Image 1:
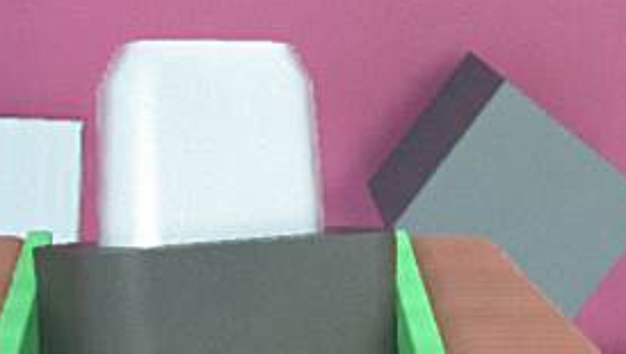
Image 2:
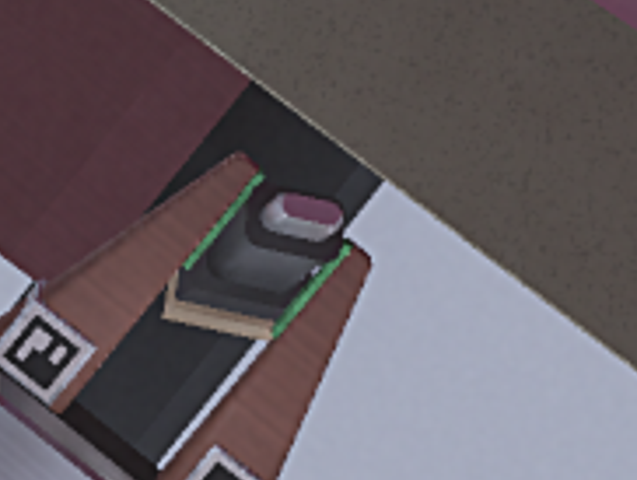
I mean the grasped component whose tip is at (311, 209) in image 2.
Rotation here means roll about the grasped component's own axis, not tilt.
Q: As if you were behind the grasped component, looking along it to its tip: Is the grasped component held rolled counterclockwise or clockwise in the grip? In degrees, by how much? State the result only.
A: clockwise, 26 deg
